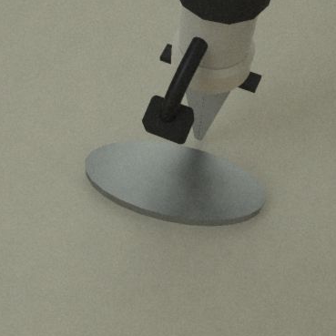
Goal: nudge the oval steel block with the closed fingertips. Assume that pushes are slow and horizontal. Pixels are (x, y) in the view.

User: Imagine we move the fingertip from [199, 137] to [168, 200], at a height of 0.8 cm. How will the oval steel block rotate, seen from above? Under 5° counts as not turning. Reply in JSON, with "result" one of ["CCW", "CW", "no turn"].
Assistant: {"result": "CW"}
